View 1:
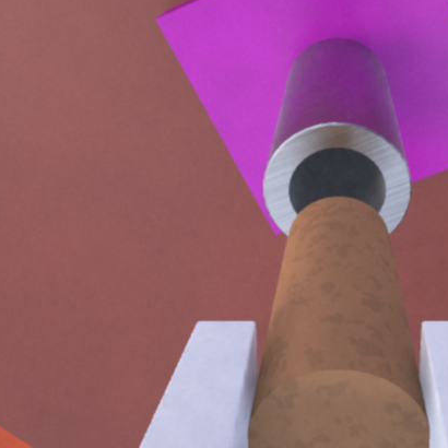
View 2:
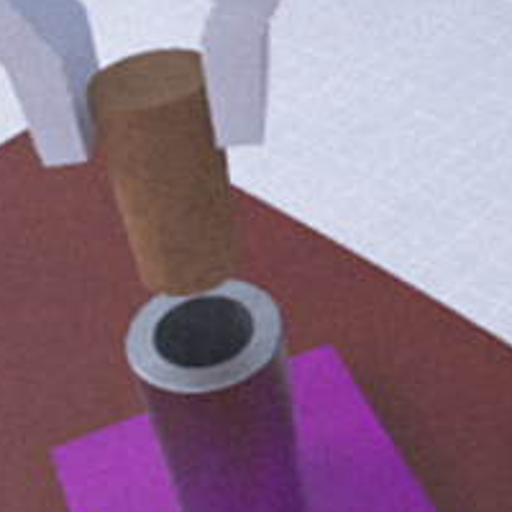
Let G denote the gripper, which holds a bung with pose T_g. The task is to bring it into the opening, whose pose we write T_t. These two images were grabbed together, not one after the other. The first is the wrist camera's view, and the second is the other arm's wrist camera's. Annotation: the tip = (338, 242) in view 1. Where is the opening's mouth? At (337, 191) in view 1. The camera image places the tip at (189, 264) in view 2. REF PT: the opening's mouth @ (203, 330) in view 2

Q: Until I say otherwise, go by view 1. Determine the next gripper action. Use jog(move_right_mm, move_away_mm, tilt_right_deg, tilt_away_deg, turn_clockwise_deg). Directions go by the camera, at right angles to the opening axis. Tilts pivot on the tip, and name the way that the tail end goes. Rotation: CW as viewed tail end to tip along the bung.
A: jog(-0.3, 0.1, 0, 2, 0)
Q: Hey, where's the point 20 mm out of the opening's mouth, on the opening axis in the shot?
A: (337, 244)
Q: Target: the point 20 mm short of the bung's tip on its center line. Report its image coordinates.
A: (338, 312)
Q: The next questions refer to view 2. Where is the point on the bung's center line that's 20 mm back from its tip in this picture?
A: (172, 185)
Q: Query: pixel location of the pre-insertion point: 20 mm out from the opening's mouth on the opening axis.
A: (187, 262)
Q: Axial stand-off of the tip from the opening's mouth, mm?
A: 19.4 mm
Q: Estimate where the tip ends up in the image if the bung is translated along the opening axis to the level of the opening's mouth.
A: (204, 330)
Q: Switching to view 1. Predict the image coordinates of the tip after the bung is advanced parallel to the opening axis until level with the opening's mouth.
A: (338, 190)
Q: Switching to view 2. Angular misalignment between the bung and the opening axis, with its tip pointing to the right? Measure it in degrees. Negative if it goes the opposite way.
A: 0
